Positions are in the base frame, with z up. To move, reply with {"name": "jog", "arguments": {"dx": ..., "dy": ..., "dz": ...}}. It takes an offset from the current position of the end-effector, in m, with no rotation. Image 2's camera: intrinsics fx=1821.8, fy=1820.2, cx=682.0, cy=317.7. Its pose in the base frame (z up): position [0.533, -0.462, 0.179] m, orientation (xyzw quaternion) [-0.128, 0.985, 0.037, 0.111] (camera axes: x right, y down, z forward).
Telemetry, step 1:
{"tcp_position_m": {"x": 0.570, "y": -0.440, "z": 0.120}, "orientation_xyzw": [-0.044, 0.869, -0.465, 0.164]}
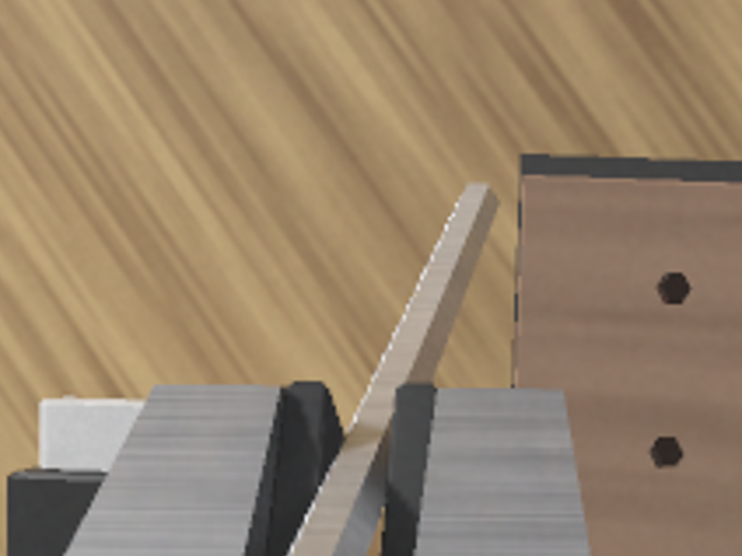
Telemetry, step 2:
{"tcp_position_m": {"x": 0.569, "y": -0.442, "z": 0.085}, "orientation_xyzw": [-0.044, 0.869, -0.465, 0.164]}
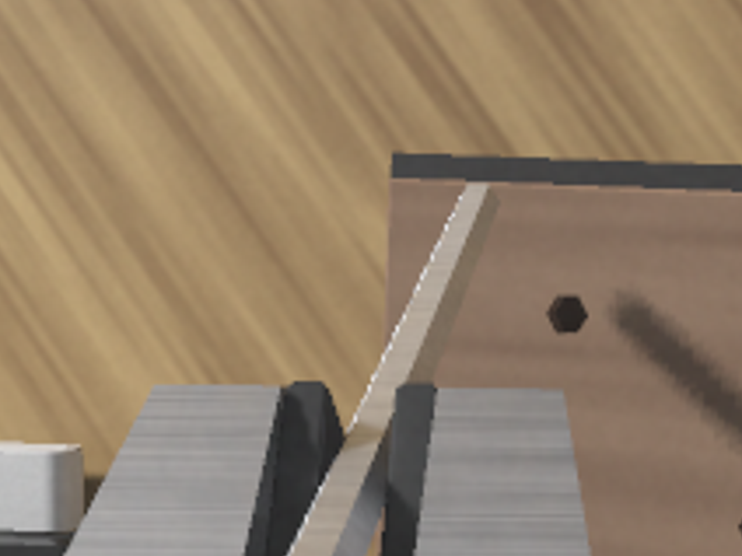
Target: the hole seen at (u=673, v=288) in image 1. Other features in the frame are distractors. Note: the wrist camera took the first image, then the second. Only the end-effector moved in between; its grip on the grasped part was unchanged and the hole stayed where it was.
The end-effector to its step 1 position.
{"name": "jog", "arguments": {"dx": 0.001, "dy": 0.002, "dz": 0.035}}
